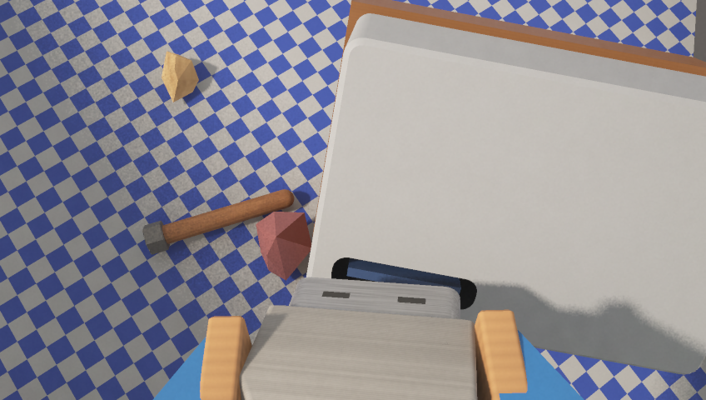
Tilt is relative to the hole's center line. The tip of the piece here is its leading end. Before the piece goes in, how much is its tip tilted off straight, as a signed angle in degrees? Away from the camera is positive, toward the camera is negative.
-5°

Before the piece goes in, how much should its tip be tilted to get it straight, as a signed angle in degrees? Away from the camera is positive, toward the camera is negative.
+5°

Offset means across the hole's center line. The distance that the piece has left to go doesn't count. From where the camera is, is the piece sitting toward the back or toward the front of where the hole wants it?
front

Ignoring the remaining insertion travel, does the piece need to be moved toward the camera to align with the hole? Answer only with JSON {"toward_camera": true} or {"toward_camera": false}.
{"toward_camera": false}

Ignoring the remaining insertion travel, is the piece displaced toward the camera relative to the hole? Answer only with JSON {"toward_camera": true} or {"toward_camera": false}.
{"toward_camera": true}

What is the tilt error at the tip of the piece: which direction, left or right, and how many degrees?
Right, 5°

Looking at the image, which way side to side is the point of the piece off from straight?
Right

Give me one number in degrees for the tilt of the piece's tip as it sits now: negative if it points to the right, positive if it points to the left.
-5°

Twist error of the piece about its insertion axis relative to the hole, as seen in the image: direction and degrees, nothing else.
counterclockwise 11°

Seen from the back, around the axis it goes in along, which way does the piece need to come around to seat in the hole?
Clockwise

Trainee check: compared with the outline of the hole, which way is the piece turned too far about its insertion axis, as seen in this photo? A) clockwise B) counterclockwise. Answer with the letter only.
B

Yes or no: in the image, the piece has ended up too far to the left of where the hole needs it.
Yes

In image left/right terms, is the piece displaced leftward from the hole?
Yes

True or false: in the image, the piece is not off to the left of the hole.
False
